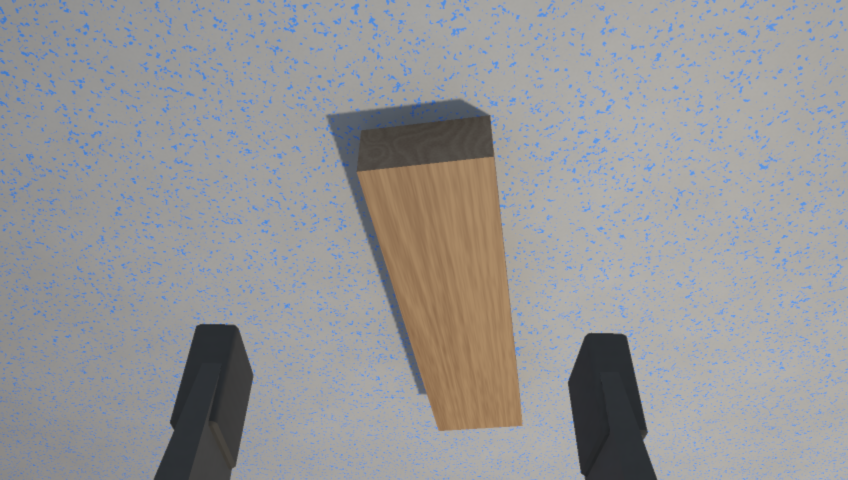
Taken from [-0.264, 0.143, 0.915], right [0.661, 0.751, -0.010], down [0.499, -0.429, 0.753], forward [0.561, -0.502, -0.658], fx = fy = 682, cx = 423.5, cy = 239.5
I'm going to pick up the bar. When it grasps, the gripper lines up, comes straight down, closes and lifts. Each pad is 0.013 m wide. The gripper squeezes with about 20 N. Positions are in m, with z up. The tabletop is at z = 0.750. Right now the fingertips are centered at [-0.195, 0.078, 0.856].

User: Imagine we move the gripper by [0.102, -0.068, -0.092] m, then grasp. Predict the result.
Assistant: It's held firmly, and lifts cleanly.
